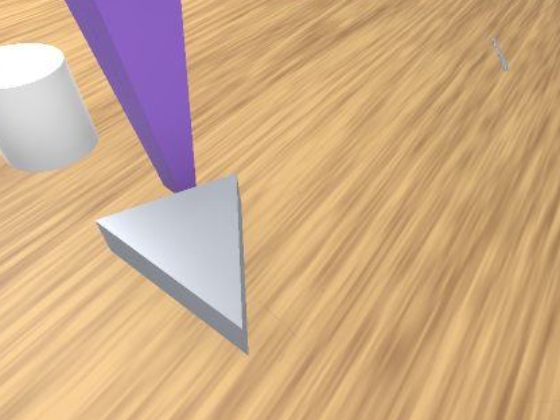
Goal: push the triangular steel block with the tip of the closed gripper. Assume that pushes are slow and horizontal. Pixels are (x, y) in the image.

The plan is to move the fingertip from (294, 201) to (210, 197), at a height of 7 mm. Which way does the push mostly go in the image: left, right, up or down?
left

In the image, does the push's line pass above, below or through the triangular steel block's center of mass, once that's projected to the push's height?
Above it

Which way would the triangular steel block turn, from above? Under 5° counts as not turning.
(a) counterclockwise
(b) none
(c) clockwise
a
